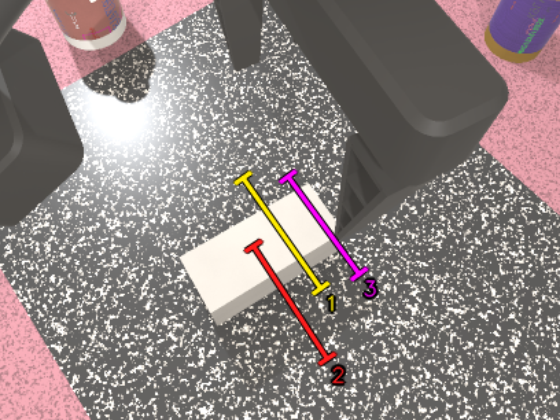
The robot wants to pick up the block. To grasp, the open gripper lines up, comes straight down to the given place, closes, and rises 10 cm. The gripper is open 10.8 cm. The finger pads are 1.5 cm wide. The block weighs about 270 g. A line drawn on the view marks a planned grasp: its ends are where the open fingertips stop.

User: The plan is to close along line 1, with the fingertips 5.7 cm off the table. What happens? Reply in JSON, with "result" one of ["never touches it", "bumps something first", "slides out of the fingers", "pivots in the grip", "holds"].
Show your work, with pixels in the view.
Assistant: Open fingertips: (243, 177) and (320, 288)
Way in: clear.
Between the pads: nothing. They close 0.6 cm short of it.
Answer: {"result": "never touches it"}
